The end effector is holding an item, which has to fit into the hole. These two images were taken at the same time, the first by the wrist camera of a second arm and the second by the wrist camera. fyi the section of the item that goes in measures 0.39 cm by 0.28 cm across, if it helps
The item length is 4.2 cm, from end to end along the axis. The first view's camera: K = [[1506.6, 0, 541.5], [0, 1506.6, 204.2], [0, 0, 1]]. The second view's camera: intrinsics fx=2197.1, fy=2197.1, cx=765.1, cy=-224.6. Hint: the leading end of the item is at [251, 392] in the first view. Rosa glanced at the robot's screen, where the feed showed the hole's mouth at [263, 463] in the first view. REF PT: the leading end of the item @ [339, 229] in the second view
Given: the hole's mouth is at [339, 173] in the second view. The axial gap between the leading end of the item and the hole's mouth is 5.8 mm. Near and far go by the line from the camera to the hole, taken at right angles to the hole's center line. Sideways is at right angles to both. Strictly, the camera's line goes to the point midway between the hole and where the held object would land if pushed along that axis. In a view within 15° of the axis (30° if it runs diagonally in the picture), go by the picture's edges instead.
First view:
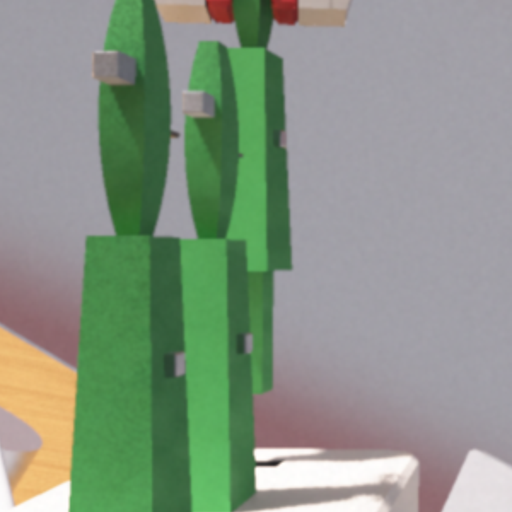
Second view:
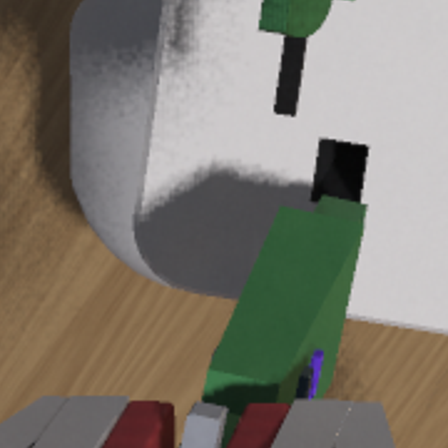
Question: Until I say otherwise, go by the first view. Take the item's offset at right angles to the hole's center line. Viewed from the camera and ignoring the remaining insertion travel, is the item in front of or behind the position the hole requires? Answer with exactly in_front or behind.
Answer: behind
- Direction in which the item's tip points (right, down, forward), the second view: [-0.01, -0.15, 0.99]
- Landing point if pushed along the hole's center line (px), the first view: [250, 461]
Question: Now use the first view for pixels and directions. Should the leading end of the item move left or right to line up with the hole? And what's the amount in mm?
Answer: Right, 1.0 mm
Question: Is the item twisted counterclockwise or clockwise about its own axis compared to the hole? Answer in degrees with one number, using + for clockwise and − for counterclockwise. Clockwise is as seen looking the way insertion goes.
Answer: 3.0
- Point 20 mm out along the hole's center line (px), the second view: [272, 296]
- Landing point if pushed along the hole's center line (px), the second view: [356, 195]
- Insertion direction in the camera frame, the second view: [-0.01, -0.15, 0.99]
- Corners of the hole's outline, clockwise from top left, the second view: [319, 137], [369, 145], [359, 209], [309, 201]
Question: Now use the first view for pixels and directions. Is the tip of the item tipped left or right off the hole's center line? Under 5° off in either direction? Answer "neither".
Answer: neither
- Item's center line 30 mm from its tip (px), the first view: [253, 37]
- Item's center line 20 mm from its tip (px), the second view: [268, 367]
